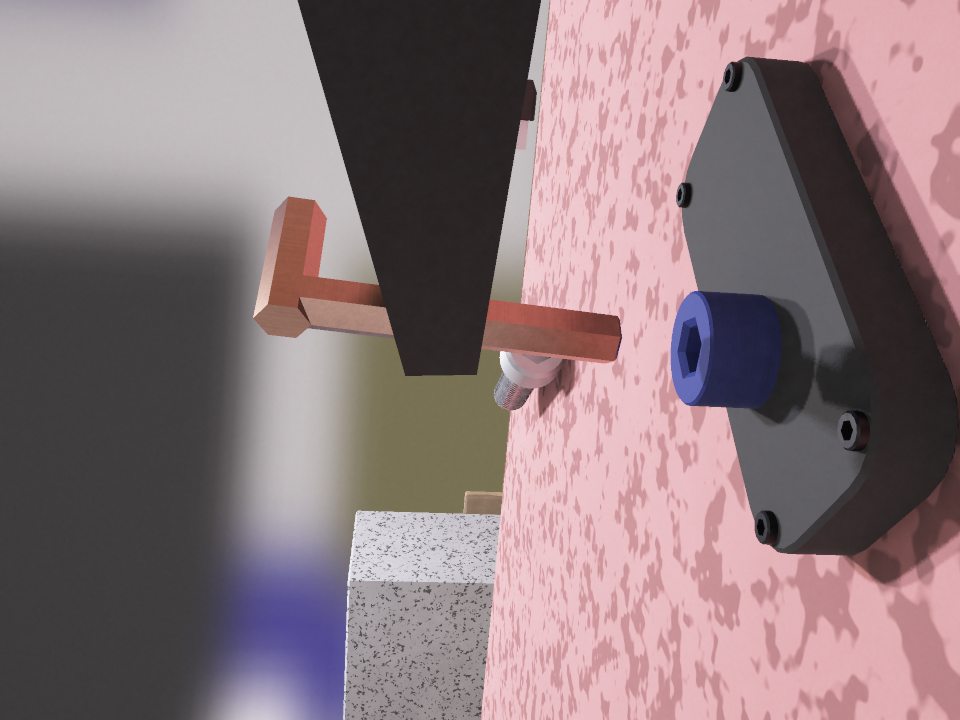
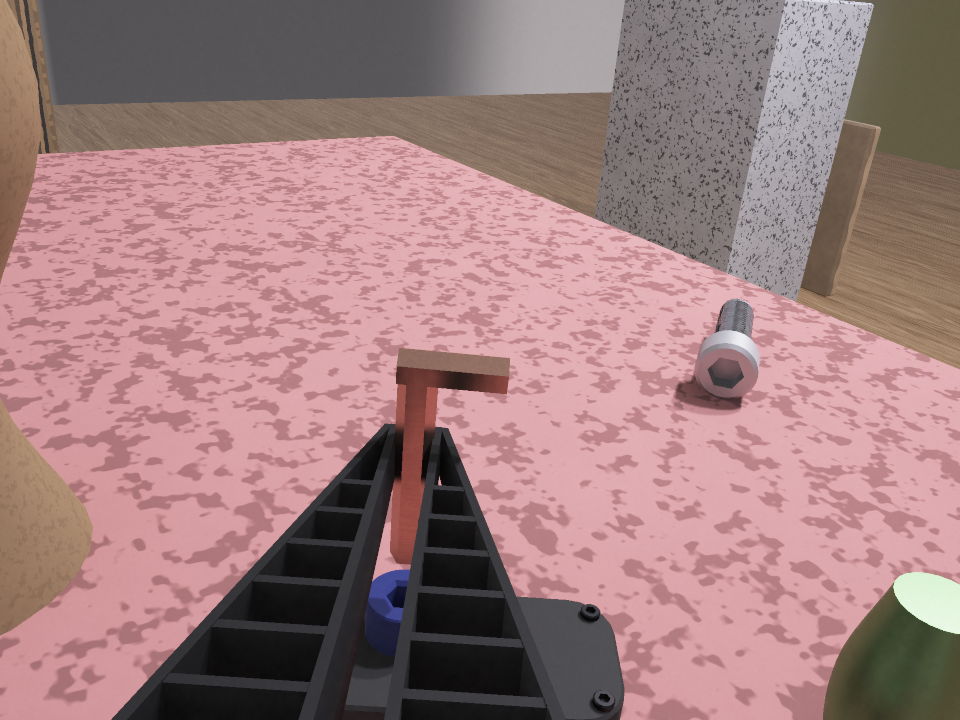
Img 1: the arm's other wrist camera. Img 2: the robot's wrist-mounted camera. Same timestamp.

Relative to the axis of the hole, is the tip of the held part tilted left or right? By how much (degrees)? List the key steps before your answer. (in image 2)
Tip at [407, 554]
50 mm back along its center line: [419, 364]
If it were straight, that would be at [417, 352]
The difference has a component of 2.6 px right
At about 5.16 px/mm, that's 2.6 / 5.16 = 0.5 mm
Its rear end leans asin(0.5 / 50) = 1° that way, so its tip points left
So: left, 1°
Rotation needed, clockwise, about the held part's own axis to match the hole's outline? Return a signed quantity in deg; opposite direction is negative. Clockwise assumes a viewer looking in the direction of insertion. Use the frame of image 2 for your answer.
-1
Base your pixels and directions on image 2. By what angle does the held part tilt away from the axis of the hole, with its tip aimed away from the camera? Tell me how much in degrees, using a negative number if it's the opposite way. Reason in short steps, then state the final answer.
If it were straight, the held part would be seen about 51° from end-on
It's seen about 45° from end-on
Its rear end leans 51 - 45 = 6° closer to the camera, so its tip points farther from the camera
So: 6
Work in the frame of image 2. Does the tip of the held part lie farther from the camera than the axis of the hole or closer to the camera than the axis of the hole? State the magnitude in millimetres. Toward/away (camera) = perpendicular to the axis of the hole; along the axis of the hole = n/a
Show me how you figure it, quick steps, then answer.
Image 2: tip at [407, 554], hole at [404, 594]
Image 1: tip at [614, 340], hole at [688, 348]
Let g be the gap along the axis, d the offset away from image 2's camera, and s the offset to the right in image 2
s ≈ 0.3 mm
In image 2 it looks 8.5 mm out along the axis: 0.74 g + 0.67 d = 8.5
In image 1 it looks -0.6 mm across the axis (down is positive): 0.67 d - 0.75 s = -0.6
Solving: g = 12.0 mm, d = -0.6 mm
So: closer, 0.6 mm
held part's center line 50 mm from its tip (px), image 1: [280, 299]
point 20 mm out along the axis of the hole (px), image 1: [561, 341]
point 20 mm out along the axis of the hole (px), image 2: [407, 523]
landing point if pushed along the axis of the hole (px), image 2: [405, 595]
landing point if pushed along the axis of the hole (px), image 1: [689, 344]
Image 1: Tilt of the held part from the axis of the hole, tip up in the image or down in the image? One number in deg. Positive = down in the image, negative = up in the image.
4
